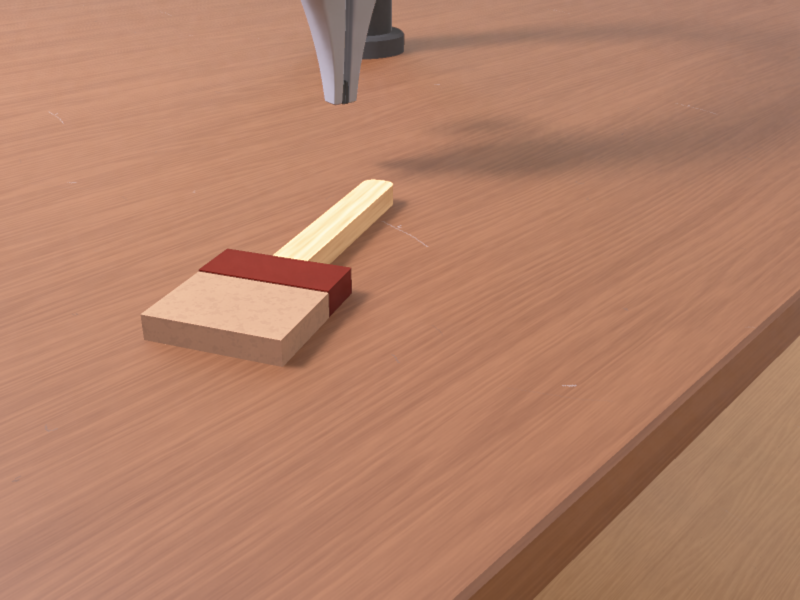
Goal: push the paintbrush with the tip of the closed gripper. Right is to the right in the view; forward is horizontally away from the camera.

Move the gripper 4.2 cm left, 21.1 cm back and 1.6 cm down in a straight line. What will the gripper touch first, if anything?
Nothing
